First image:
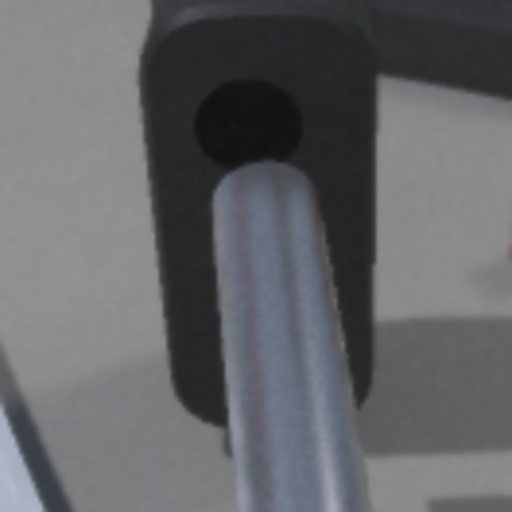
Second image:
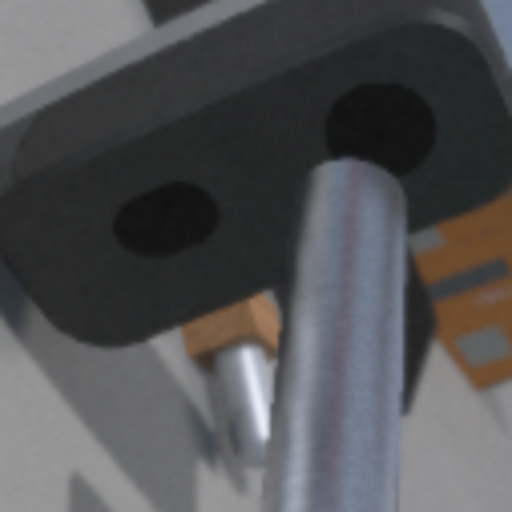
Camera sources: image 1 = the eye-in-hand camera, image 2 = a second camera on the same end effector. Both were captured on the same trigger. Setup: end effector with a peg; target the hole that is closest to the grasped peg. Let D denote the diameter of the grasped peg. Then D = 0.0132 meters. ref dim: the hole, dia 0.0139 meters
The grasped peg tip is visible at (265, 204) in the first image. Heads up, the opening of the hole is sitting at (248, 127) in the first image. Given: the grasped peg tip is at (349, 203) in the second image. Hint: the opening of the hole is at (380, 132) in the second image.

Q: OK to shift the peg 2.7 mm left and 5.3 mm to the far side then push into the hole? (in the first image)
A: No. That move goes the wrong way. Swing the peg's back end 6° left and 7° to the near side, pivoting on its tip. Move the peg 2.7 mm left and 5.3 mm to the near side. Then slide it straight in.
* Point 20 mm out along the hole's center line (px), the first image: (242, 205)
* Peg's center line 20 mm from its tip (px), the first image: (279, 313)
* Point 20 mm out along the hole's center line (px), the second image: (390, 213)
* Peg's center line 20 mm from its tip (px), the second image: (342, 319)
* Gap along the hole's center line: 10.5 mm
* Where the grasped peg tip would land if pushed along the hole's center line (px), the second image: (346, 162)
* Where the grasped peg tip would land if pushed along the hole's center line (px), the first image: (267, 163)
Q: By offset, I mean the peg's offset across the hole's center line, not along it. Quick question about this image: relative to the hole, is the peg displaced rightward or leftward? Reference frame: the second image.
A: It's displaced leftward.
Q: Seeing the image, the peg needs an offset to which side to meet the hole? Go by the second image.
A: The right
